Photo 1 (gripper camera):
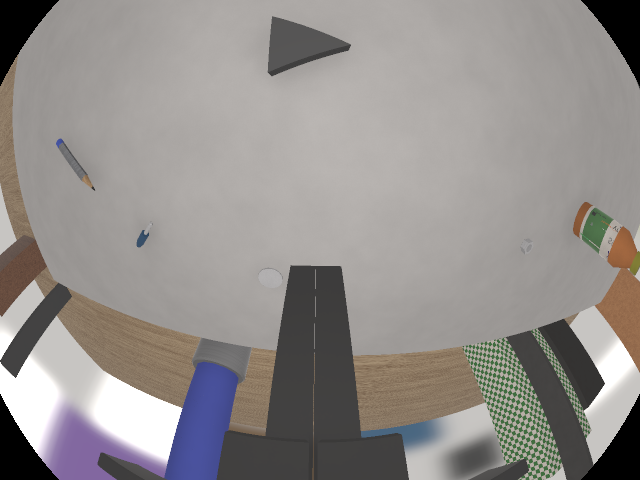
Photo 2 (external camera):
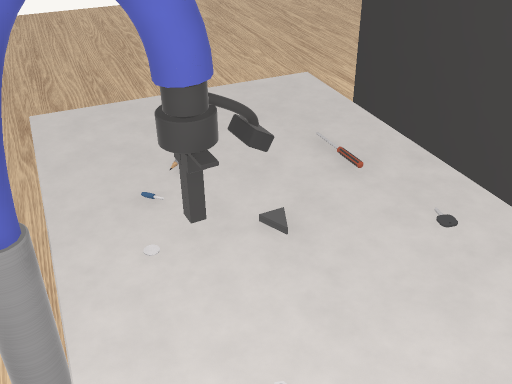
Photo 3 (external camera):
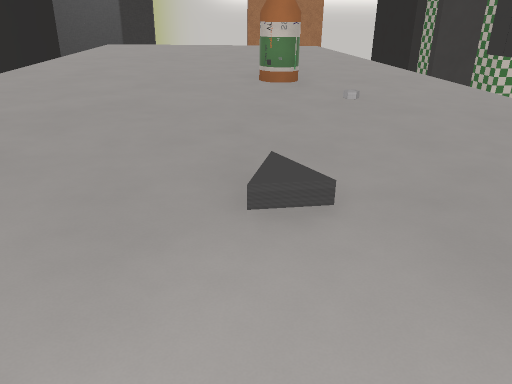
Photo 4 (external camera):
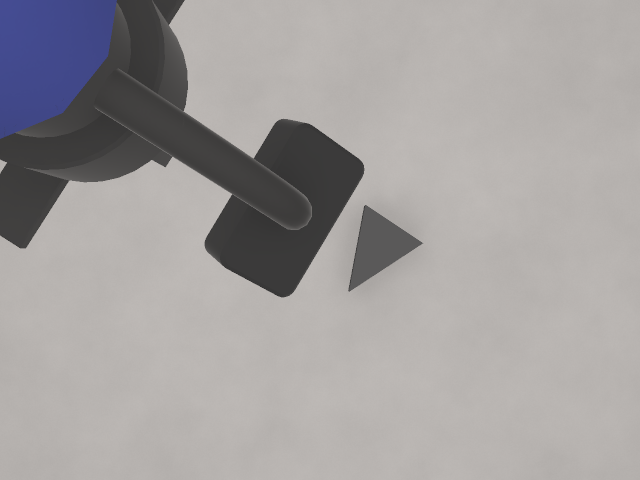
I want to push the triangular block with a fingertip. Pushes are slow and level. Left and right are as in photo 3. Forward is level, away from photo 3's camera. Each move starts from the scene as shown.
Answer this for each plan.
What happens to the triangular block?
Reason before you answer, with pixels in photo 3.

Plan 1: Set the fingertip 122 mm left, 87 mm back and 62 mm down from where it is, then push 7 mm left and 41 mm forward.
Center of mass: (284, 182)
Path: (309, 228) to (286, 189)
The line of the push goes through the center of mass.
That leaves almost no lever to turn it.
Answer: It slides along with almost no turn.

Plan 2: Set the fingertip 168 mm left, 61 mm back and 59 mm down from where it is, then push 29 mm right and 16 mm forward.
Center of mass: (284, 182)
Path: (203, 195) to (265, 183)
Looking along the push, its line passes 1 mm left of the center of mass.
The fingertip meets that side 43° from head-on, so it slides along it, and the force ends up right of the center of mass.
That turns it counterclockwise.
Answer: It slides, and turns counterclockwise by about 25° (seen from above).
